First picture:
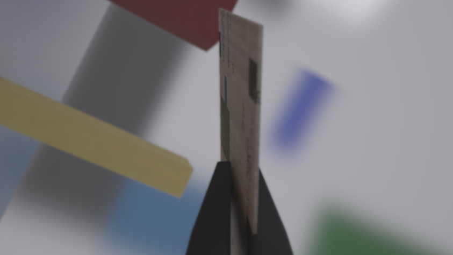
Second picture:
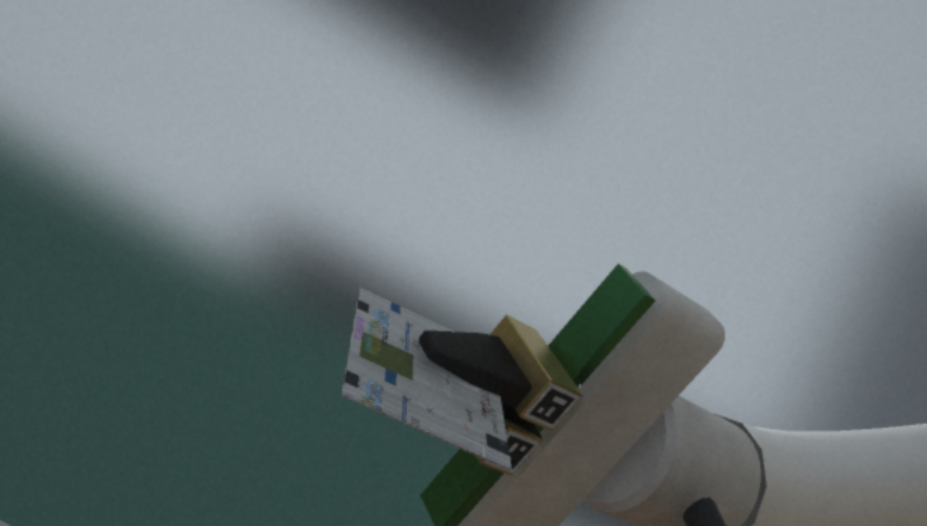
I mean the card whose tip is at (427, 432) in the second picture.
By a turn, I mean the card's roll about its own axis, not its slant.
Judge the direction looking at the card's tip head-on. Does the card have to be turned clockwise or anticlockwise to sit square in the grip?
Clockwise
